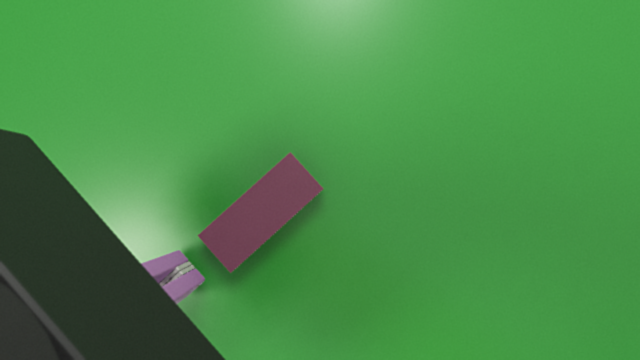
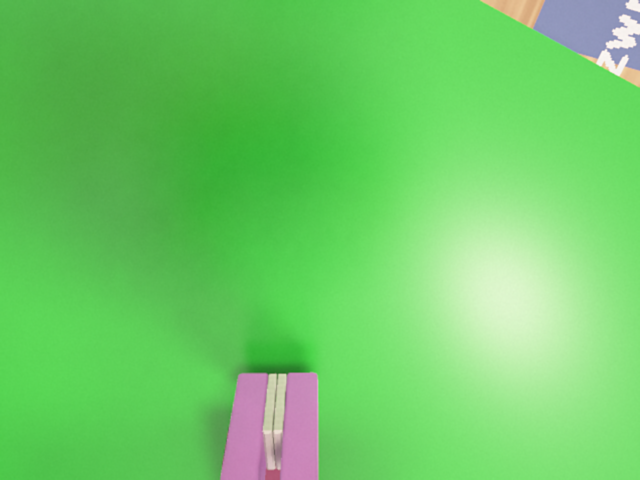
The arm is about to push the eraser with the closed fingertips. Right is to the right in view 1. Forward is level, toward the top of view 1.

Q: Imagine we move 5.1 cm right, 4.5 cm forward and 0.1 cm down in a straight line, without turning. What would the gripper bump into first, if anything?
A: The eraser
